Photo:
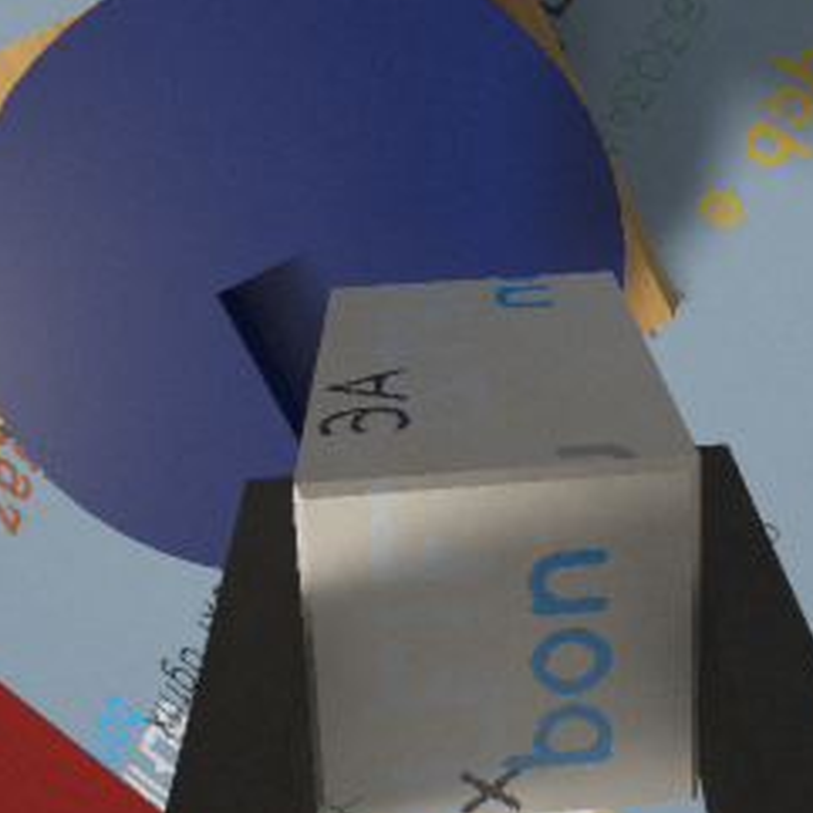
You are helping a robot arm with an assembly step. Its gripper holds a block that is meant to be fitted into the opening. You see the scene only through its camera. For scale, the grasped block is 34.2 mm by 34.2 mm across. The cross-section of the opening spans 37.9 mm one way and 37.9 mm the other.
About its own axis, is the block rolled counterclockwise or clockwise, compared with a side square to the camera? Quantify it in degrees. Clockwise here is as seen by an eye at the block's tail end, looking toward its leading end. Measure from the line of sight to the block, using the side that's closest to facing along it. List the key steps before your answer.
Across its leading end, its midline runs from (347, 415) to (606, 396)
Square to the camera, that would run from (348, 423) to (605, 388)
So it's rolled about 4° clockwise
So: clockwise, 4 degrees
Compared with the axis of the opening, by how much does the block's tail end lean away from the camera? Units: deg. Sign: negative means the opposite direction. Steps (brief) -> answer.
If it were straight, the block would be seen about 27° from end-on
It's seen about 30° from end-on
Its tail end leans 30 - 27 = 3° farther from the camera, so its leading end points closer to the camera
So: 3
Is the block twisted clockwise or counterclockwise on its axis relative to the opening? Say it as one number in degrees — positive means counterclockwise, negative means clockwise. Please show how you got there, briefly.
Across its leading end, its midline runs from (347, 415) to (606, 396)
Matched to the opening, that would run from (360, 461) to (594, 350)
So it's rolled about 23° clockwise
So: -23
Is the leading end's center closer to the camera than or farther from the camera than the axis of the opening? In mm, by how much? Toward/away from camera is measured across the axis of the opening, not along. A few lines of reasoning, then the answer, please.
Leading end at (477, 405), opening at (382, 343)
Gap along the axis ≈ 33.5 mm
Pushed straight in, it lands at (460, 303)
Its miss has a component of 32.5 px closer to the camera
Scale that way ≈ 6.07 px/mm
Offset = 32.5 / 6.07 = 5.4 mm
So: closer, 5.4 mm
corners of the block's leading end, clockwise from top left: (339, 292), (604, 275), (607, 513), (354, 532)
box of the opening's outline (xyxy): [216, 185, 541, 496]
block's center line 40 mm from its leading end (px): (504, 644)
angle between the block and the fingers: 23 degrees
